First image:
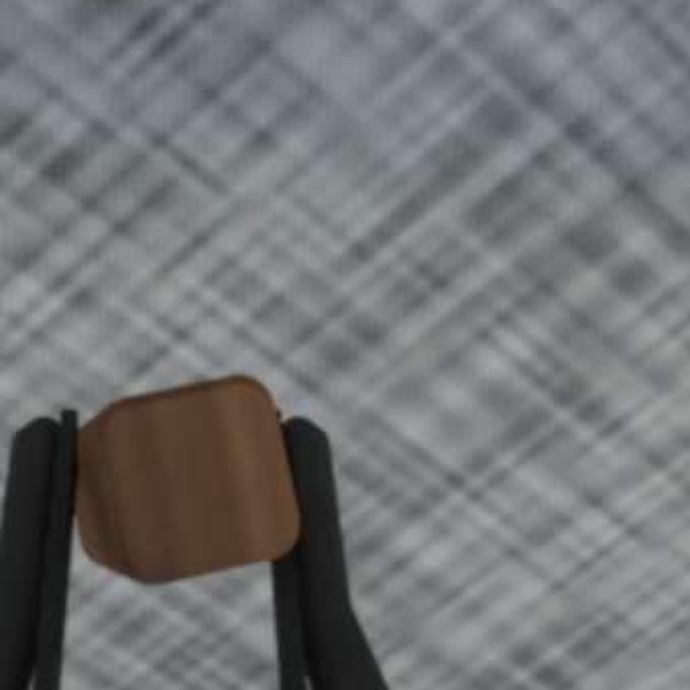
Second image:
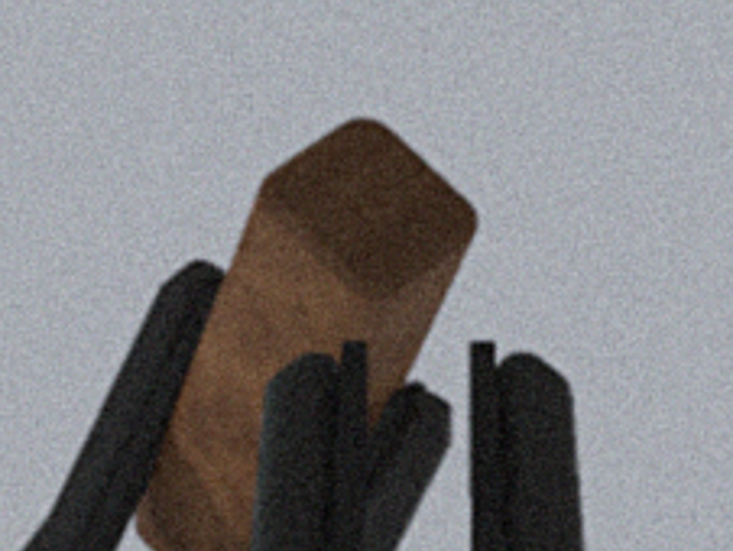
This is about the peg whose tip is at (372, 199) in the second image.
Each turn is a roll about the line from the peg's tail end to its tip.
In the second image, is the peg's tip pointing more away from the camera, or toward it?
toward
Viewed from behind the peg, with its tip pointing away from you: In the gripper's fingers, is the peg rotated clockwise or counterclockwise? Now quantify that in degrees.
12° counterclockwise
